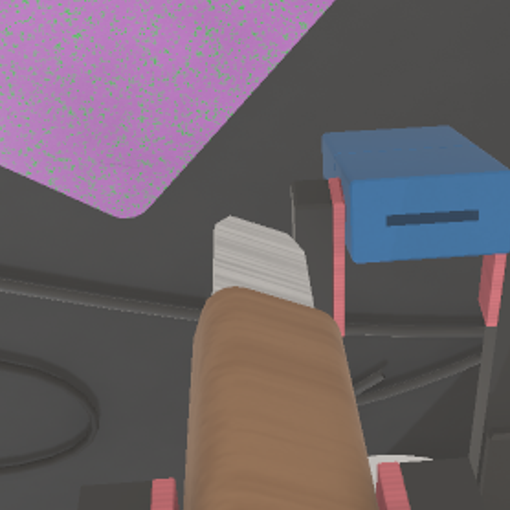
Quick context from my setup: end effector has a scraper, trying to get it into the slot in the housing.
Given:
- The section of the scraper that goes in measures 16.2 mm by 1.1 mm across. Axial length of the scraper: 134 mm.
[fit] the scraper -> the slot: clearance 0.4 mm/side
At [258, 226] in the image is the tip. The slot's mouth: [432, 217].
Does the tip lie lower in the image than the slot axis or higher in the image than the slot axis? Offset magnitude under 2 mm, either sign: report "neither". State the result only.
neither
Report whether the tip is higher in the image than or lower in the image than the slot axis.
Lower
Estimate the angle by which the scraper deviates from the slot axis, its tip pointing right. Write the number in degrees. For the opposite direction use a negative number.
0
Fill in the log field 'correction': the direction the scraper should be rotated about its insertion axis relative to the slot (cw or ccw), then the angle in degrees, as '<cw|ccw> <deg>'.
ccw 21
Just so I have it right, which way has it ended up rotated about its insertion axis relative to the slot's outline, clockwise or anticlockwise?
Clockwise
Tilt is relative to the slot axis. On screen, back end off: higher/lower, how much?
Lower, 6°
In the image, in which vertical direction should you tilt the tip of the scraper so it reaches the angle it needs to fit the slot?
Down
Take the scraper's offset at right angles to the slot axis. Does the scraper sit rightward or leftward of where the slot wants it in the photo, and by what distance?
Leftward, 32 mm
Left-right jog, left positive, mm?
-32 mm
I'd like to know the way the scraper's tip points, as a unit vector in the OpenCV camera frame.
[-0.07, -0.55, 0.83]
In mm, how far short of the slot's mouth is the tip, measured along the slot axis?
0 mm
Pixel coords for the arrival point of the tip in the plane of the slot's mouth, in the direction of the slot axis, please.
[258, 225]
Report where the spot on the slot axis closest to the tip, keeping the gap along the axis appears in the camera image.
[433, 218]
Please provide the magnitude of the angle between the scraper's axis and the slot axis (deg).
6
